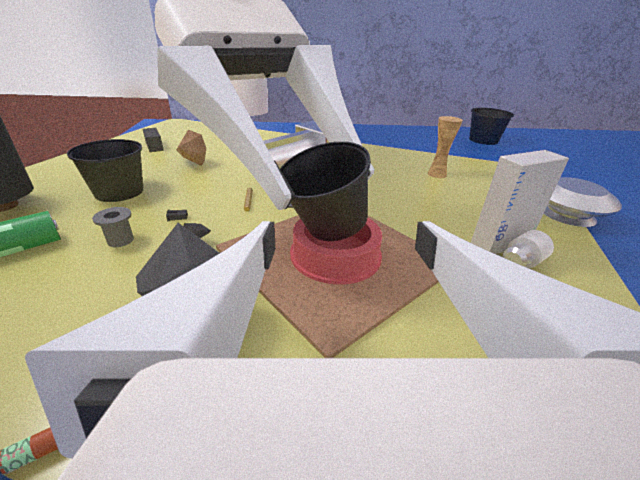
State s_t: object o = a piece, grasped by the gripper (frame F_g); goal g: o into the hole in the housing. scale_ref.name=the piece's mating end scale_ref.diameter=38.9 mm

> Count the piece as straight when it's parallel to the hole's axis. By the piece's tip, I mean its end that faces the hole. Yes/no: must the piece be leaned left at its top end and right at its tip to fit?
no
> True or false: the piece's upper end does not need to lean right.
false
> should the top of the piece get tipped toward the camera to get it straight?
no
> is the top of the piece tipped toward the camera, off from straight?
yes
